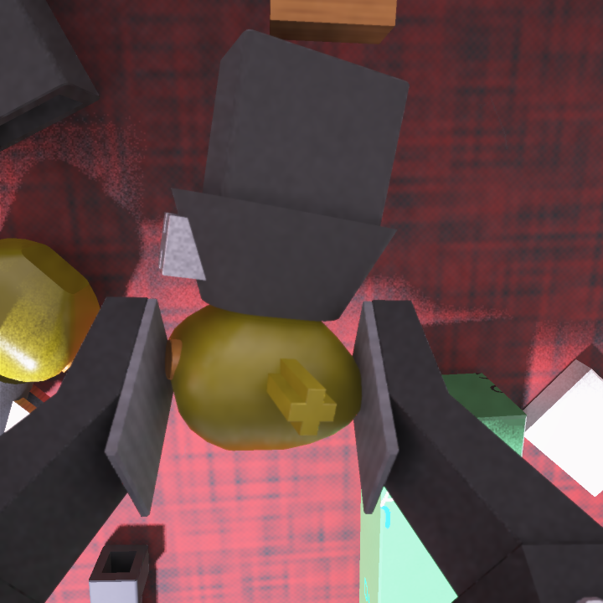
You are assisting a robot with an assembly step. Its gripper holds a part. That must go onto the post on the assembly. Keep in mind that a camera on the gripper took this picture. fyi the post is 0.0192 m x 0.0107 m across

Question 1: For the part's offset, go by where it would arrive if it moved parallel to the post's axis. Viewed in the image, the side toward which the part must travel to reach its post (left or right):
Right
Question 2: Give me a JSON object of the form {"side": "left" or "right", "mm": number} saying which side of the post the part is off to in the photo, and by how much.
{"side": "left", "mm": 2.5}
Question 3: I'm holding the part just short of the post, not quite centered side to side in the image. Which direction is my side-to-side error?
Leftward.
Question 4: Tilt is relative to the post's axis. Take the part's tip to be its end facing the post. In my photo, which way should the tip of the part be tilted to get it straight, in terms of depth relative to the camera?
Toward the camera
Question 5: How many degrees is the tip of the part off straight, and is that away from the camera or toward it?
5.5°, away from the camera
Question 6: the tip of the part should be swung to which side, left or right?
left
